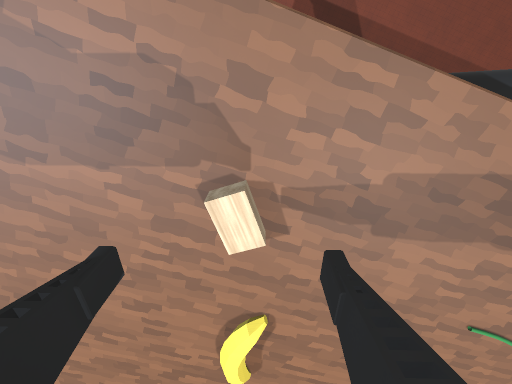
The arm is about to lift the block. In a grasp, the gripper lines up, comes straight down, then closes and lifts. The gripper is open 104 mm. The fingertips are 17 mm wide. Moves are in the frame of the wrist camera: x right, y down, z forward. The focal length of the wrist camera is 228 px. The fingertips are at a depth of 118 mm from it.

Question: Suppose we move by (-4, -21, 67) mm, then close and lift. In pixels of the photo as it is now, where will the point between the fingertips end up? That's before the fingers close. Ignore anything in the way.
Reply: (228, 211)

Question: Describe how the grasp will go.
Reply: The fingers miss it, and close on air.

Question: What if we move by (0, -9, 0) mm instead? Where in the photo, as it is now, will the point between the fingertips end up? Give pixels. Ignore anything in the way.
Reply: (220, 244)

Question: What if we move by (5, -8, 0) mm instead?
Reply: (230, 246)
